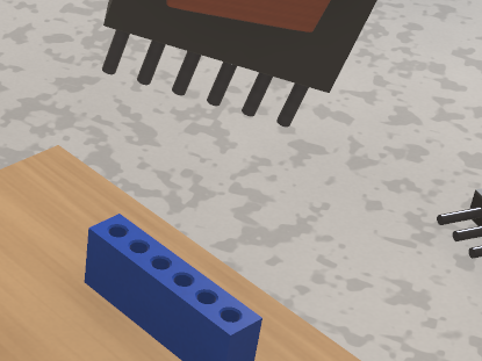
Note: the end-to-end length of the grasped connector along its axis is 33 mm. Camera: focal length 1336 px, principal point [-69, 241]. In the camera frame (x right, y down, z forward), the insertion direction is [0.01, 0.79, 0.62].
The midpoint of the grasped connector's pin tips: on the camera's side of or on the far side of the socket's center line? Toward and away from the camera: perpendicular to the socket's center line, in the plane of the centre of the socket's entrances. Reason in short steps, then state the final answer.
Bottom at [196, 96], socket at [171, 270]
Gap along the axis ≈ 32.9 mm
Pushed straight in, it lands at [172, 277]
Its miss has a component of 6.9 px towards the camera
Scale that way ≈ 4.03 px/mm
Offset = 6.9 / 4.03 = 1.7 mm
=> camera's side

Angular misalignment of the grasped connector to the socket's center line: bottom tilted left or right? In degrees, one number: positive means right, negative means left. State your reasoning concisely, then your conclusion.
Bottom at [196, 96]
10 mm back along its center line: [221, 38]
If it were straight, that would be at [204, 33]
The difference has a component of 17.2 px right
At about 7.55 px/mm, that's 17.2 / 7.55 = 2.3 mm
Its upper end leans asin(2.3 / 10) = 13° that way, so its bottom points left
=> -13

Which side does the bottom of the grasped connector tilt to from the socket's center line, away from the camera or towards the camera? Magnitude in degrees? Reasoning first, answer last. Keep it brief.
Bottom at [196, 96]
10 mm back along its center line: [221, 38]
If it were straight, that would be at [204, 33]
The difference has a component of 1.6 px towards the camera
At about 3.62 px/mm, that's 1.6 / 3.62 = 0.4 mm
Its upper end leans asin(0.4 / 10) = 2° that way, so its bottom points away from the camera
=> away, 2°

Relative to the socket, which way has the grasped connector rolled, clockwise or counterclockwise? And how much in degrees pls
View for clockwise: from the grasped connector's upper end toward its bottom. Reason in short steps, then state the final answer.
Across its bottom, its midline runs from [104, 68] to [288, 123]
Matched to the socket, that would run from [135, 41] to [261, 155]
So it's rolled about 43° counterclockwise
=> counterclockwise, 43°

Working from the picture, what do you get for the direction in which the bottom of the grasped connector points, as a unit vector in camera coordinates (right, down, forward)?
[-0.20, 0.71, 0.67]

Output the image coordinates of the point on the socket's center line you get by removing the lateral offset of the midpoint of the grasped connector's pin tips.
[195, 89]
